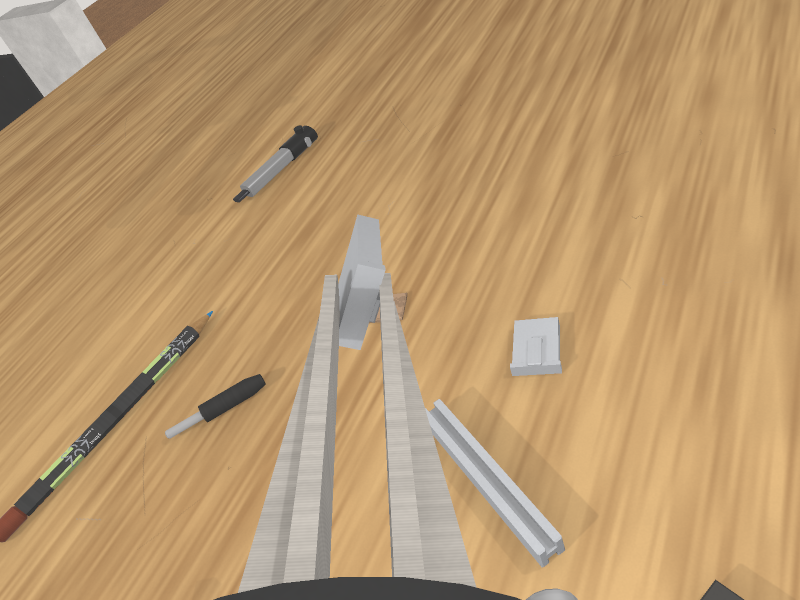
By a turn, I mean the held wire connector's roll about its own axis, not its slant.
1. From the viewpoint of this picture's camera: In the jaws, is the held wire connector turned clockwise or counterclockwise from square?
clockwise

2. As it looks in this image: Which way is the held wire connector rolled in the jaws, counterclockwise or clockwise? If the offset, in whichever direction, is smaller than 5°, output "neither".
clockwise

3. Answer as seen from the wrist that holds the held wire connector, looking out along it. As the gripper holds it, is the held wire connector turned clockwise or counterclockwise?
clockwise

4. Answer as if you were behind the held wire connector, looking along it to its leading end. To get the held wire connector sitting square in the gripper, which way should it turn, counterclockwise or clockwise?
counterclockwise
